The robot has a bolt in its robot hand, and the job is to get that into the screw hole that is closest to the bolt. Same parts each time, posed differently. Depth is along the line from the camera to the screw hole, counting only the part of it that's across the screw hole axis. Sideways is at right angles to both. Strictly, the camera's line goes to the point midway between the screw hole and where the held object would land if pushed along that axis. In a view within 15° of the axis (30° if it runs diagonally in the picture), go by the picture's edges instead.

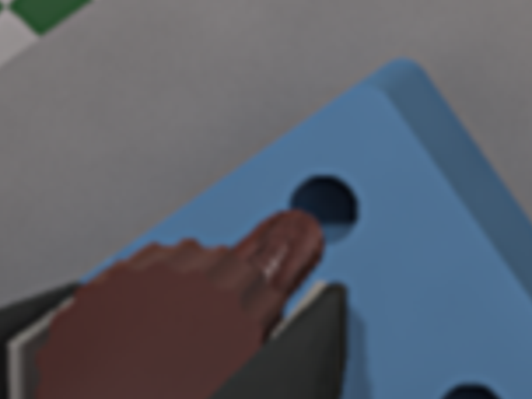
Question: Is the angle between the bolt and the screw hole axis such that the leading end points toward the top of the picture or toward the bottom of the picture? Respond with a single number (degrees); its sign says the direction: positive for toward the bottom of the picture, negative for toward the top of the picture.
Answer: 0

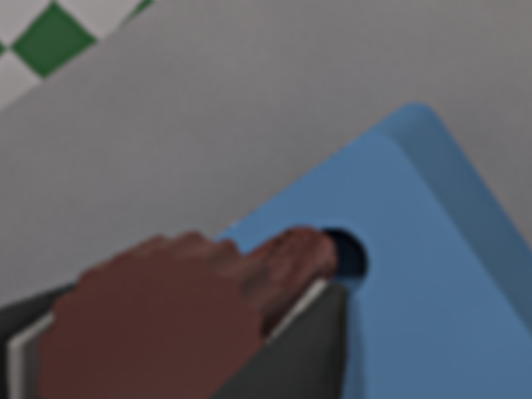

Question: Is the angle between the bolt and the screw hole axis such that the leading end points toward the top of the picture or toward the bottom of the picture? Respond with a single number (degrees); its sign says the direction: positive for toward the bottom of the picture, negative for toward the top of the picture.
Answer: +3

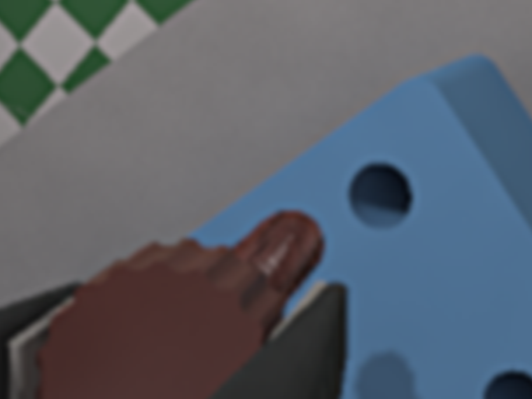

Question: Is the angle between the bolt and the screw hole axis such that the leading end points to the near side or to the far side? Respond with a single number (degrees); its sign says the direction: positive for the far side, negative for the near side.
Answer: +9

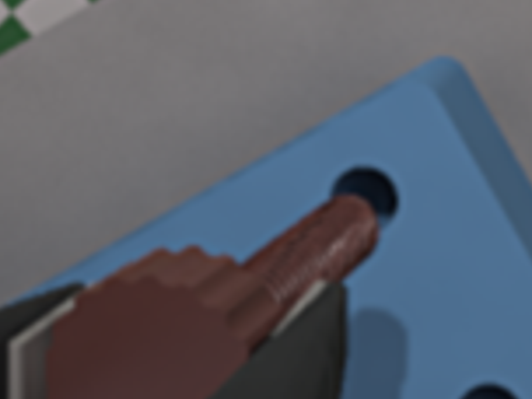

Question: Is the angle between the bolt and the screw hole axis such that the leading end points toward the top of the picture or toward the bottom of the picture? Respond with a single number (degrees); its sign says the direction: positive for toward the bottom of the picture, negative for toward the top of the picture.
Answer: -4

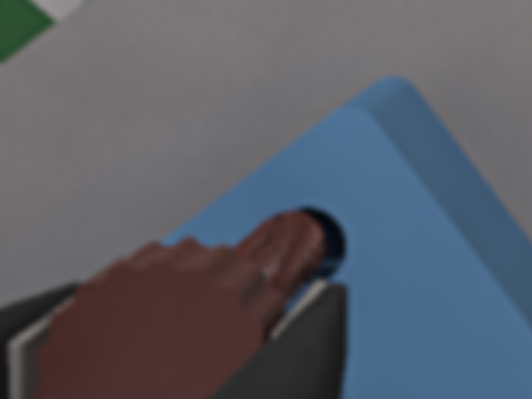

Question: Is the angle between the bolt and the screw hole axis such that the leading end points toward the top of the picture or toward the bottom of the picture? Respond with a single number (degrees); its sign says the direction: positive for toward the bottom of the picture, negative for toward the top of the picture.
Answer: 0
